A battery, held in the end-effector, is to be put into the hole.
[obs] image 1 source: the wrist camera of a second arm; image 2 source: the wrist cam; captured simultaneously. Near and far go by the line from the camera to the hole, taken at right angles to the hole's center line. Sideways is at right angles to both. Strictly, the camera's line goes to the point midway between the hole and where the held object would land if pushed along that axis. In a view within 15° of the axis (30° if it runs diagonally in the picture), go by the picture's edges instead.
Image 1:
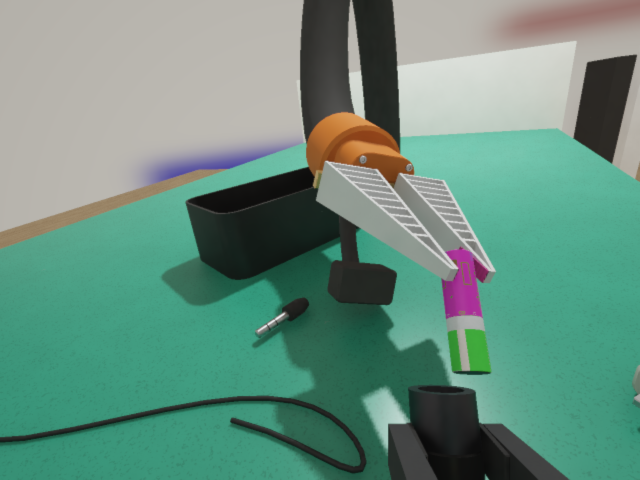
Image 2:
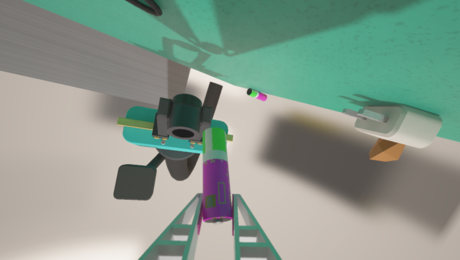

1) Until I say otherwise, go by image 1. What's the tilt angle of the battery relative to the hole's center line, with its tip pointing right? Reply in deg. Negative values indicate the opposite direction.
+1.1

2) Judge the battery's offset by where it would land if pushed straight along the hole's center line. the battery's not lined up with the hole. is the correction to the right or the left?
to the left

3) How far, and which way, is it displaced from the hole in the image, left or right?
11.0 mm right

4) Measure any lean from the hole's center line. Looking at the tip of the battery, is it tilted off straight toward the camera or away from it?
Toward

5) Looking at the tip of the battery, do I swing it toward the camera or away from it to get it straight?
Away

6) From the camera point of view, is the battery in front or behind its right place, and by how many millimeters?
Behind, 21.0 mm
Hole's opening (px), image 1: (440, 389)
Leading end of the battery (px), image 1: (471, 373)
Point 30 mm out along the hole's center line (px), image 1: (432, 300)
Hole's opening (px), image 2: (183, 133)
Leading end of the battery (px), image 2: (214, 133)
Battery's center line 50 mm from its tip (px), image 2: (217, 220)
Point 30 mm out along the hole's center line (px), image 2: (177, 178)
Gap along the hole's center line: 3.5 mm
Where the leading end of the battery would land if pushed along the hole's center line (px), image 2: (214, 128)
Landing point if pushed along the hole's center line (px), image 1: (472, 382)
